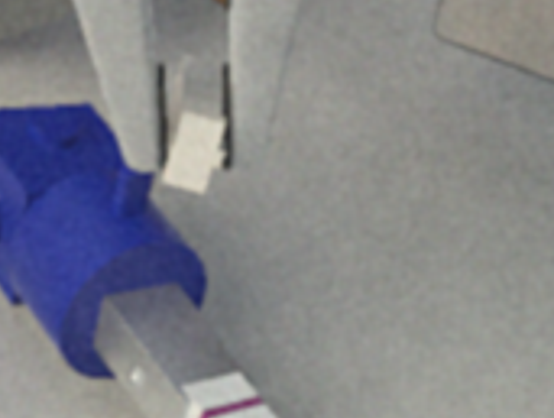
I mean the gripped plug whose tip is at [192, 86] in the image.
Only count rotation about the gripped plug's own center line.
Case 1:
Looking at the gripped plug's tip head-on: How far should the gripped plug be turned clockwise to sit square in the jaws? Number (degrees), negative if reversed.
18.1
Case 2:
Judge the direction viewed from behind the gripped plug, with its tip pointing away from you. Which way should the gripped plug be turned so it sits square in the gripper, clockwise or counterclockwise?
counterclockwise
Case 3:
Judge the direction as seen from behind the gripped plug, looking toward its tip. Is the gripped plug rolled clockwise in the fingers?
yes
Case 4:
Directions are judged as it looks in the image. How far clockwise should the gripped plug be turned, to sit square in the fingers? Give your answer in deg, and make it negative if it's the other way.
-18.1
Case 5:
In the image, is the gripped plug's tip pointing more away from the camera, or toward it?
away
